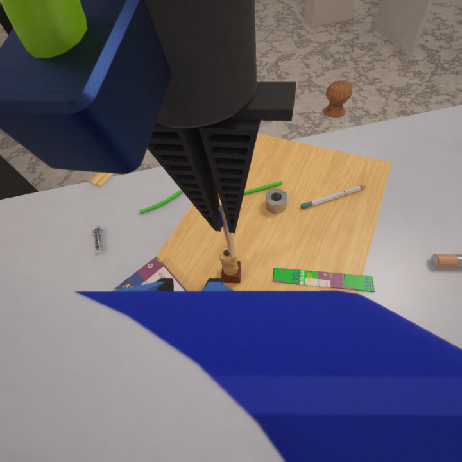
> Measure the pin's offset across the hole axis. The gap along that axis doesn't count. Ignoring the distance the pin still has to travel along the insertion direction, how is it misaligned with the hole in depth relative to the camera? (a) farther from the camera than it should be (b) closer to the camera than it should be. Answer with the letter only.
b
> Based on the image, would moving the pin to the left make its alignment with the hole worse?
No
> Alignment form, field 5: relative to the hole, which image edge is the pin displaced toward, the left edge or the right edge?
Right edge
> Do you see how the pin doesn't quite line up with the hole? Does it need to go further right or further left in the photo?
It needs to go further left.
